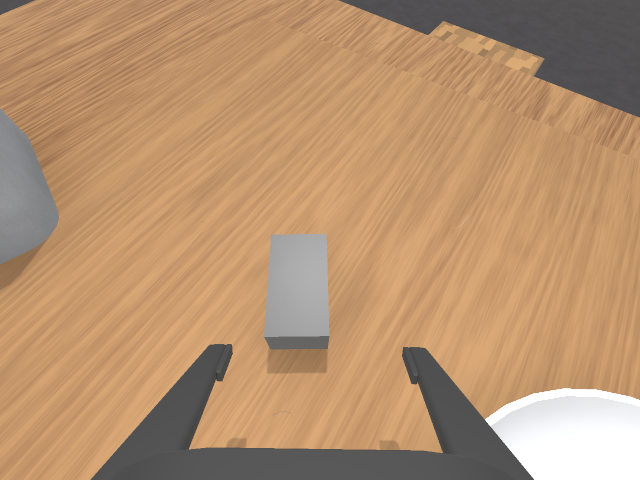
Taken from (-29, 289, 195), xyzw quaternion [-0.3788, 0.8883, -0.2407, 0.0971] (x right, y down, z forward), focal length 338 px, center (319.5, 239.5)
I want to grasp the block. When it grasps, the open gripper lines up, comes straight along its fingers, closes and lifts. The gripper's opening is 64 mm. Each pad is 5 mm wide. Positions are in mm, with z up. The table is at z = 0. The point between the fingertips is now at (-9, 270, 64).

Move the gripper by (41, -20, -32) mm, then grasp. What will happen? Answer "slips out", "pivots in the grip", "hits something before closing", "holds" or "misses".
misses

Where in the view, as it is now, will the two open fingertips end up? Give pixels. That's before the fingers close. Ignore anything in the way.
(229, 276) and (350, 278)

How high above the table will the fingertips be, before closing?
32 mm
